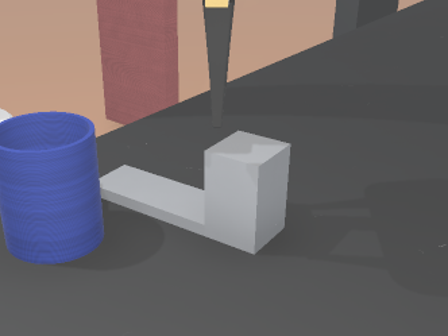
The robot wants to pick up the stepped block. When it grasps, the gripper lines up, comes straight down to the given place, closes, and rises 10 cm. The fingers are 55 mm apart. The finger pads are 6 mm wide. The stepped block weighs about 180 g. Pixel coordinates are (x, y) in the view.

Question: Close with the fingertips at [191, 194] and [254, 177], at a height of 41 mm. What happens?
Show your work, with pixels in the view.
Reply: Way in: a finger hits the stepped block at [254, 139].
Answer: A finger hits the stepped block on the way in.
